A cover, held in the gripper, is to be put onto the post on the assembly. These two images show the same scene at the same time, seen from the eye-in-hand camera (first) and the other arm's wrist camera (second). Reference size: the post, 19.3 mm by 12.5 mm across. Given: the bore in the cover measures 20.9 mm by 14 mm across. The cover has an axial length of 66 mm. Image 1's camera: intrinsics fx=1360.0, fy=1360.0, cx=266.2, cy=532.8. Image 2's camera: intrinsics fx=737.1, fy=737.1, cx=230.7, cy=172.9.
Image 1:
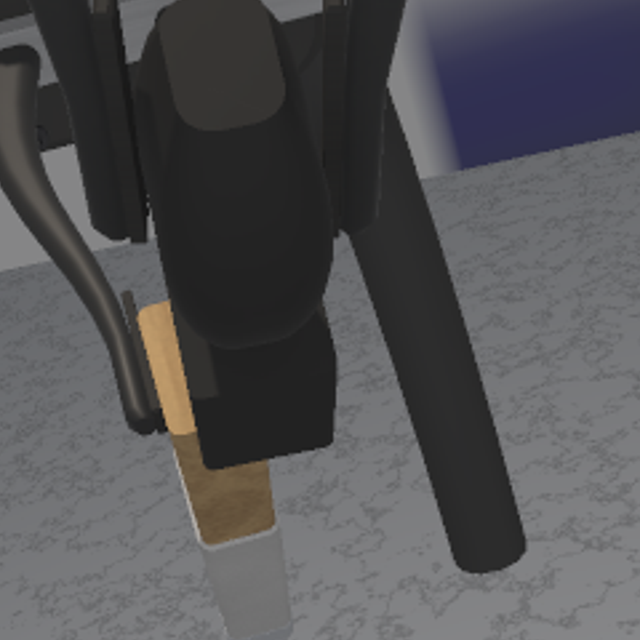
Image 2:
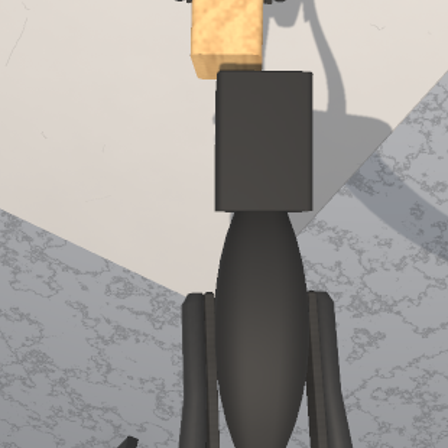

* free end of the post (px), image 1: [198, 360]
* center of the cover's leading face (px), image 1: [251, 375]
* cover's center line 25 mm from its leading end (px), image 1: [243, 287]
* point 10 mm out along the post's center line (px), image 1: [190, 325]
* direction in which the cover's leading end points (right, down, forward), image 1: [0.03, 0.28, 0.96]
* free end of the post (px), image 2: [227, 67]
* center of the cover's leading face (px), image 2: [260, 83]
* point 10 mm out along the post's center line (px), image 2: [226, 121]
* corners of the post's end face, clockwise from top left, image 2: [189, 53], [262, 54], [261, 80], [198, 79]
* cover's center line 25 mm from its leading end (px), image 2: [260, 215]
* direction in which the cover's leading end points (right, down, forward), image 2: [0.01, -1.00, 0.07]
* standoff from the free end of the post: 2 mm
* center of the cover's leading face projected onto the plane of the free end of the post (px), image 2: [260, 74]
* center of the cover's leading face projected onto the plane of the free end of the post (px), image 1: [252, 380]
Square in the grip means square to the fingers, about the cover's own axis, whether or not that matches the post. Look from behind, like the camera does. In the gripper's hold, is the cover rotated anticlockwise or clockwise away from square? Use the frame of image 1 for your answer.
It's rotated anticlockwise by 11 degrees.
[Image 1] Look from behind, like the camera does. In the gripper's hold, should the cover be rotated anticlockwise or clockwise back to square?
It should be rotated clockwise by 11 degrees.
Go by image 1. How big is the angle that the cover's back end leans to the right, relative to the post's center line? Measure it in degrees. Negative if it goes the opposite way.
1
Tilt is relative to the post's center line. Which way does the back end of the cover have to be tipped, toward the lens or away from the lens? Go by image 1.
Away from the lens
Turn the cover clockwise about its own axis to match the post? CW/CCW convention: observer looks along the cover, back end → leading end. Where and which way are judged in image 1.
no
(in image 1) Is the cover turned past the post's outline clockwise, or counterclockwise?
clockwise
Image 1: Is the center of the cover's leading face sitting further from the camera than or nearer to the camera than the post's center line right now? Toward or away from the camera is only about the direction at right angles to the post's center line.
nearer
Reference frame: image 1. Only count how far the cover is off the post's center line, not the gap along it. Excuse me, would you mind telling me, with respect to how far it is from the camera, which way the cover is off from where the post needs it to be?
Too near the camera
